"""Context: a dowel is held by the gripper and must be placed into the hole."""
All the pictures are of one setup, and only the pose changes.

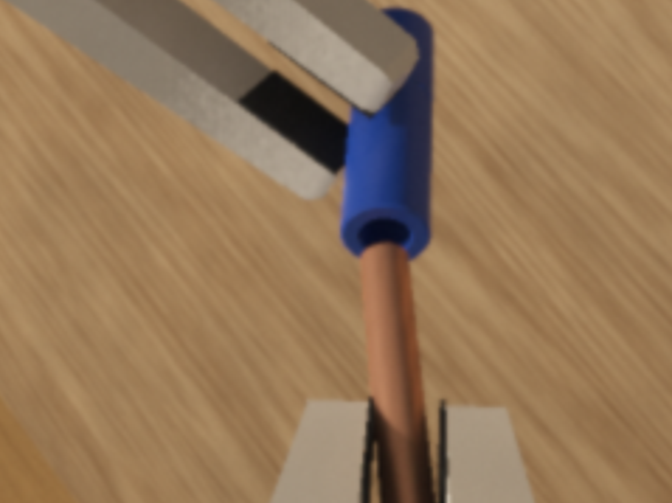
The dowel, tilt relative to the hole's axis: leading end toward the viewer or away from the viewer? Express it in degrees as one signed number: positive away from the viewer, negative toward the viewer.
-2.6

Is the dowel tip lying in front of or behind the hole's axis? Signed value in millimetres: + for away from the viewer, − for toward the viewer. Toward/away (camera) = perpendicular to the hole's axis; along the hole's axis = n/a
1.2

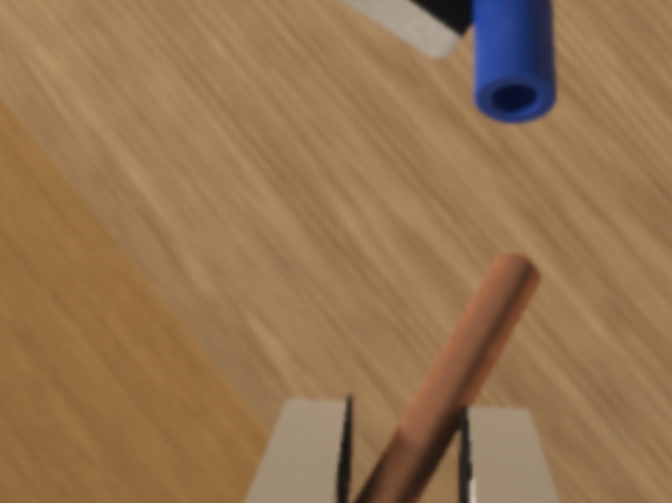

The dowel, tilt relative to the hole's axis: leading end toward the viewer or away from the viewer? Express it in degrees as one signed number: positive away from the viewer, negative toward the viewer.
3.7

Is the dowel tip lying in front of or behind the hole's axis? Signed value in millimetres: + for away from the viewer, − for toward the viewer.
-4.4

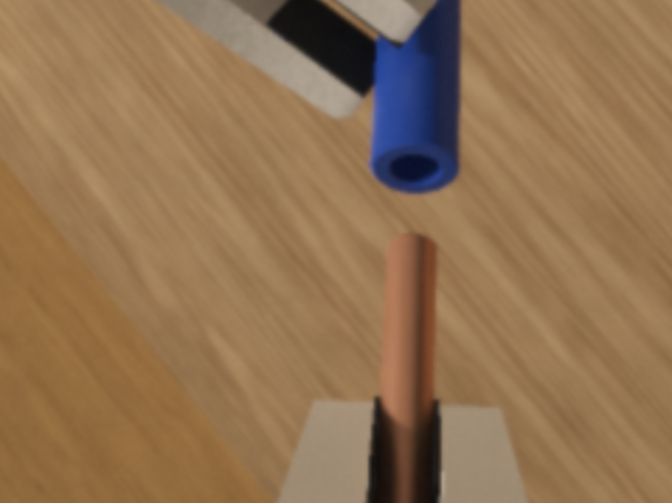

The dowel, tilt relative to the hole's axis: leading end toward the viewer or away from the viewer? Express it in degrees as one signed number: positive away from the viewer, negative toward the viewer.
0.0

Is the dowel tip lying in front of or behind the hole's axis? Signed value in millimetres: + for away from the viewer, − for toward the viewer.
0.0

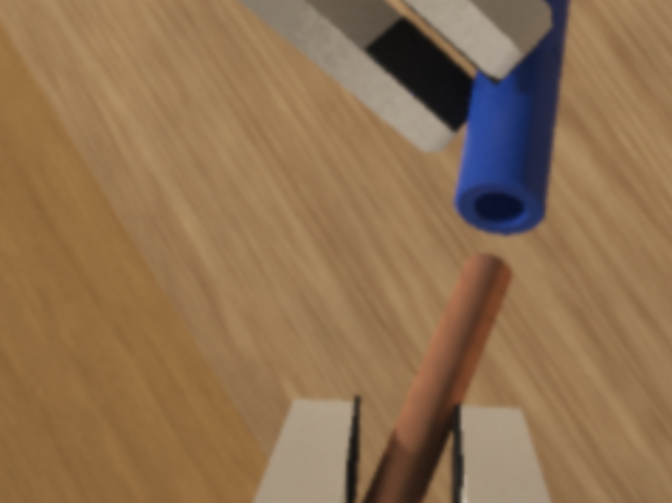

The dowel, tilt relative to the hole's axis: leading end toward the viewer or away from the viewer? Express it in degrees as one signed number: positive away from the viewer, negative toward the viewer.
4.5

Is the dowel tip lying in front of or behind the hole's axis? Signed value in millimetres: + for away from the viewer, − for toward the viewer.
3.7

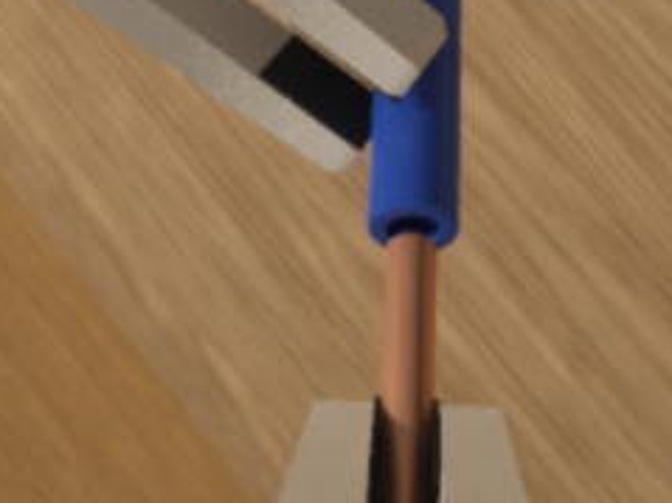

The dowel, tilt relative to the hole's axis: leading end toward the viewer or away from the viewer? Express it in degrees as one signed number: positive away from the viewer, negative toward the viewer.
-0.4

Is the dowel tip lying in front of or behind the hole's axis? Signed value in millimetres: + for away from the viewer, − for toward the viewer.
1.2
